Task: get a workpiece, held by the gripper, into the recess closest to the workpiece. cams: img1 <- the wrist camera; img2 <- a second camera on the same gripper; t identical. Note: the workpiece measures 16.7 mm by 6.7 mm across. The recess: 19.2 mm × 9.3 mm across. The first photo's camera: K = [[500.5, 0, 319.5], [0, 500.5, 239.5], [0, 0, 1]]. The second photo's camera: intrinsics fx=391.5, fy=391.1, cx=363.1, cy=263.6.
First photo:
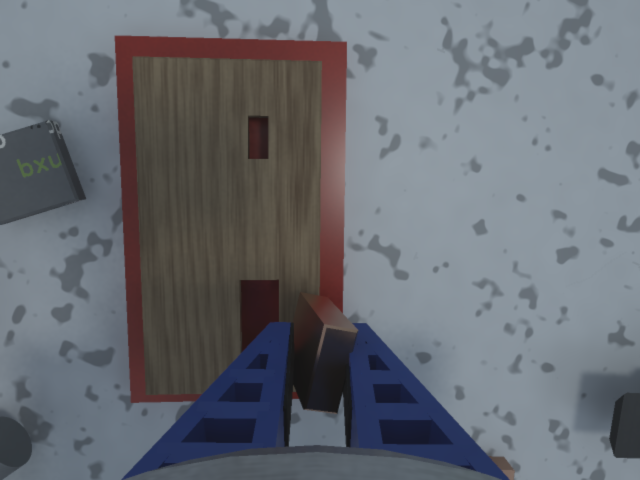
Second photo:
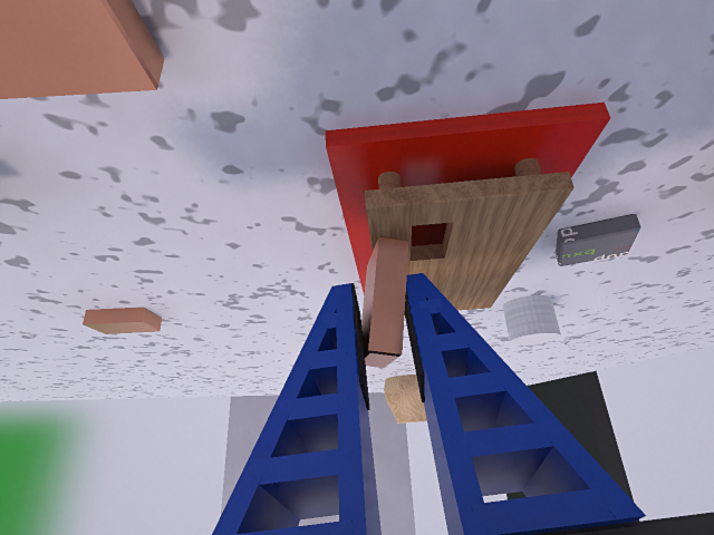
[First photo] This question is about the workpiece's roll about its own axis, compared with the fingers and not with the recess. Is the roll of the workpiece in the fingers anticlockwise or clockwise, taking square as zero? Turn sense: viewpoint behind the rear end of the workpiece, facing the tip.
Clockwise

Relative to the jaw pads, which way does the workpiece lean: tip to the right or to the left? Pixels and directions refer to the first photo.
Left

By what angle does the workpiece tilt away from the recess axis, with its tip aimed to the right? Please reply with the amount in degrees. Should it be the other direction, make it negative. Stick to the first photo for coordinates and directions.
-9

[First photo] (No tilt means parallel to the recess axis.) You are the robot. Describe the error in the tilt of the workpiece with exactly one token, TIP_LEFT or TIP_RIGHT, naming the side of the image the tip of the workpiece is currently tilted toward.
TIP_LEFT

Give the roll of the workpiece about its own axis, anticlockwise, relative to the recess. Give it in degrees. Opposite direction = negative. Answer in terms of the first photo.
-13

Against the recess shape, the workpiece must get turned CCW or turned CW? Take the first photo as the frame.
CCW

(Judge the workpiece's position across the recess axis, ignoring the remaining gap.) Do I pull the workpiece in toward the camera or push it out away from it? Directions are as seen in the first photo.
Pull it in toward the camera, 1.4 mm.

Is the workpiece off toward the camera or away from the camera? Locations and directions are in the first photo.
away from the camera

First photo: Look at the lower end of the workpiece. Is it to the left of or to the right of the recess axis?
Right

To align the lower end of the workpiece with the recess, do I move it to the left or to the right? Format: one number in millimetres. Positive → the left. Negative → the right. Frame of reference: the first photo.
10.8

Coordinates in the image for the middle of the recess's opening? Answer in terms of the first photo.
(259, 319)

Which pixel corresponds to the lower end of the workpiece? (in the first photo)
(305, 328)

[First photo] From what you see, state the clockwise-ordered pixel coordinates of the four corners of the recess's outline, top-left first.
(239, 279), (279, 279), (279, 357), (240, 358)

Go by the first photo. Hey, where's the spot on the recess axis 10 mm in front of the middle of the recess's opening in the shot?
(257, 332)

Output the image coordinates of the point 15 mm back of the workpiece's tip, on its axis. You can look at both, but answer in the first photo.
(318, 350)

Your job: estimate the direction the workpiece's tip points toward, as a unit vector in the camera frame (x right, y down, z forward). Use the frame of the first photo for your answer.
[-0.22, -0.14, 0.97]

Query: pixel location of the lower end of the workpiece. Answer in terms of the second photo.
(386, 252)

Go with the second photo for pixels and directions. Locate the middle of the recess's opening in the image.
(429, 243)

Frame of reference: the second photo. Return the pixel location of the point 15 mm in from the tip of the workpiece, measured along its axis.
(381, 312)

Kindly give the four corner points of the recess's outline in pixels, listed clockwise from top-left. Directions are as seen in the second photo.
(411, 225), (453, 222), (444, 258), (410, 261)

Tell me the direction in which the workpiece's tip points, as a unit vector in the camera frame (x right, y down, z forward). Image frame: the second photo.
[0.10, -0.91, 0.40]

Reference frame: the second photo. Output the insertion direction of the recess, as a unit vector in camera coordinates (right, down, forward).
[-0.05, -0.91, 0.41]

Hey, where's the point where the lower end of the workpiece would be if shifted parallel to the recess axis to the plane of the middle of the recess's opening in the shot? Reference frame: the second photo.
(385, 244)

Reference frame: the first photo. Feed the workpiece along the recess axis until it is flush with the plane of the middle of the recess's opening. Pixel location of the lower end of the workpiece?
(304, 325)

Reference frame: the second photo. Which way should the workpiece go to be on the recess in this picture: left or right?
right

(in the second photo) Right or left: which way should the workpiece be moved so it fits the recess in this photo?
right
